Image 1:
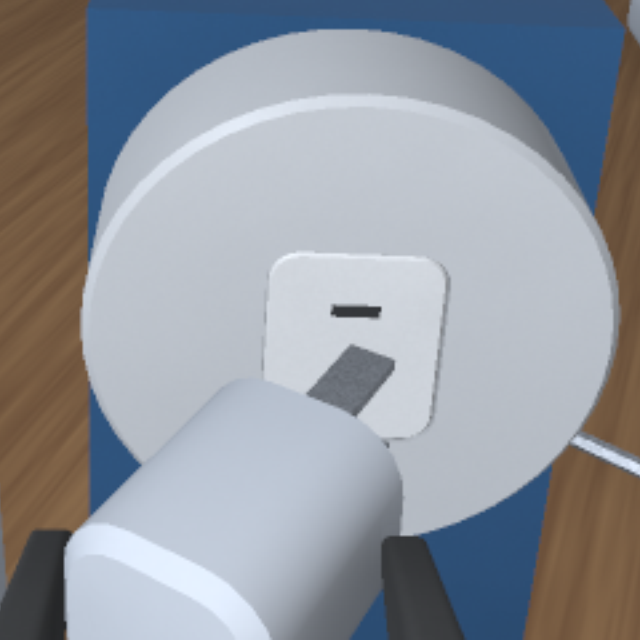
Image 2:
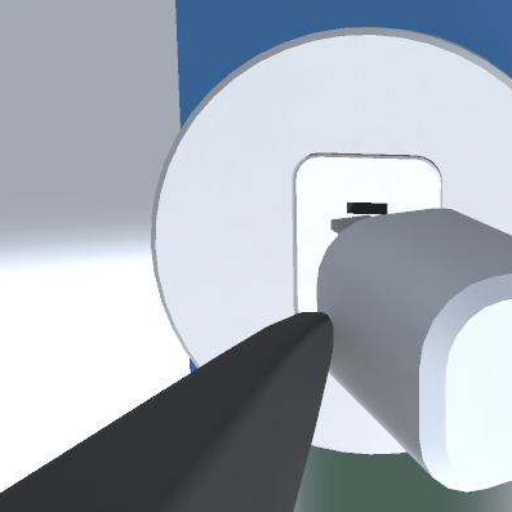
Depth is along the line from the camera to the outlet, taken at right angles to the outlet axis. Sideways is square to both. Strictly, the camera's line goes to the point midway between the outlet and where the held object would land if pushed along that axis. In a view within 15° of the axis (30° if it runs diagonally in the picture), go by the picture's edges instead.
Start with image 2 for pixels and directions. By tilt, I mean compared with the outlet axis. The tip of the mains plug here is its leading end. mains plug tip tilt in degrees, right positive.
-28
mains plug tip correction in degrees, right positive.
28
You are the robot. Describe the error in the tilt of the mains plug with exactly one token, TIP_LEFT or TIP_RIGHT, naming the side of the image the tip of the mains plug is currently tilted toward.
TIP_LEFT
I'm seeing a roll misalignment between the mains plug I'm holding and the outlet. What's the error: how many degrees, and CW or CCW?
2° CCW
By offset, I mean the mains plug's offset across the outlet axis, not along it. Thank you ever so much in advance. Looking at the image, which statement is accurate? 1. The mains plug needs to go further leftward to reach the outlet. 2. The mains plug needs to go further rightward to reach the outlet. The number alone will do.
2
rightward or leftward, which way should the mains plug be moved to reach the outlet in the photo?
rightward
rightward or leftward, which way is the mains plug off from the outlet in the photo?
leftward
